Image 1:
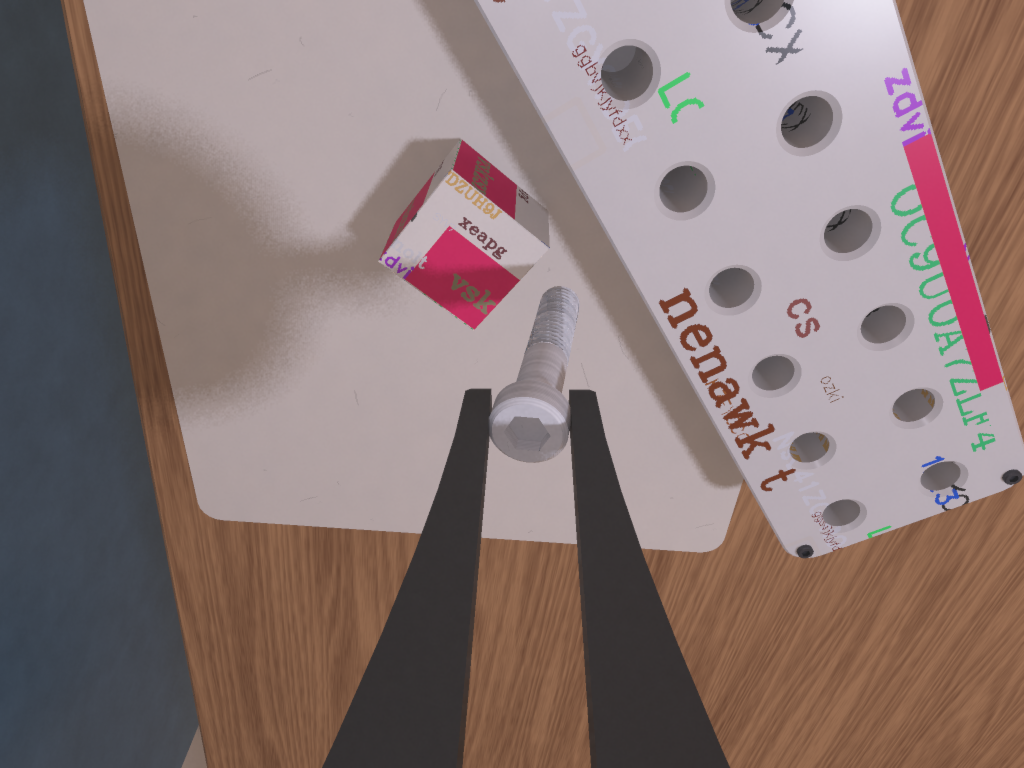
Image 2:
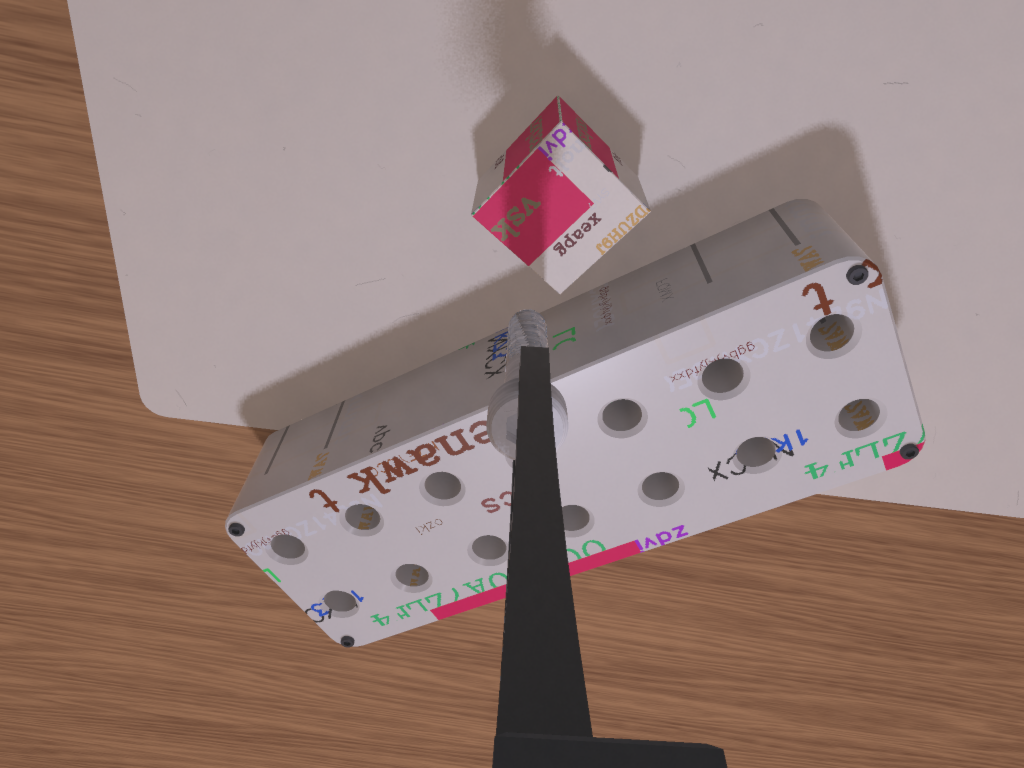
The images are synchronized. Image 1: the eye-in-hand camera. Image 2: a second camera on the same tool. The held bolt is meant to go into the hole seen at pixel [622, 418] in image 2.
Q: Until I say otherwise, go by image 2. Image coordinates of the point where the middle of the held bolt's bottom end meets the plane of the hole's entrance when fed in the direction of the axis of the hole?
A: [527, 325]
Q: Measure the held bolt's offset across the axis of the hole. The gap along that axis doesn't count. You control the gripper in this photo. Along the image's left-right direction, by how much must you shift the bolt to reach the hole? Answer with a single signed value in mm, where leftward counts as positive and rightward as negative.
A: -22.9 mm
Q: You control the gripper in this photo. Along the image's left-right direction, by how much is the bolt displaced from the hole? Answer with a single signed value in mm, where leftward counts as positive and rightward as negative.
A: +22.9 mm
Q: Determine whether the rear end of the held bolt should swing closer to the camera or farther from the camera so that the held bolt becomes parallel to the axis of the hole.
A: farther
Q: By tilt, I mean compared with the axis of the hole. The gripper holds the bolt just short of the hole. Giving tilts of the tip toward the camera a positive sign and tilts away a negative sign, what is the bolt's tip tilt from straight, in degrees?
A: -8.2°
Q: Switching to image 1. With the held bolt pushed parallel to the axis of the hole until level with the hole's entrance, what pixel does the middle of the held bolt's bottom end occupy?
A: [560, 301]
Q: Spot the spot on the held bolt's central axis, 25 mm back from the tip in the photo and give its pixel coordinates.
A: [547, 354]
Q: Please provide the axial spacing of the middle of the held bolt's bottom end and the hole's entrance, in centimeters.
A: 0.08
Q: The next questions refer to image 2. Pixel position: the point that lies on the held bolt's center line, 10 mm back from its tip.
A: [527, 341]
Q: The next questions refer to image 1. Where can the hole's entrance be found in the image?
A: [684, 191]
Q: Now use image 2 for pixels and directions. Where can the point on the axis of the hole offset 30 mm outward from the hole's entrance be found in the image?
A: [634, 491]
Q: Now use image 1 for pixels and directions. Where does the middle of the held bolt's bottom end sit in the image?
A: [560, 303]
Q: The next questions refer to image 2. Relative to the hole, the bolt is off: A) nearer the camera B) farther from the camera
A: A
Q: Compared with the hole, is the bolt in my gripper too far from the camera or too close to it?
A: It's too close to the camera.
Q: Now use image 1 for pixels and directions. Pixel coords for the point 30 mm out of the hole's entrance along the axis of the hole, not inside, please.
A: [710, 242]
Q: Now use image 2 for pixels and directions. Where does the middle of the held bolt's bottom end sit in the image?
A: [527, 326]
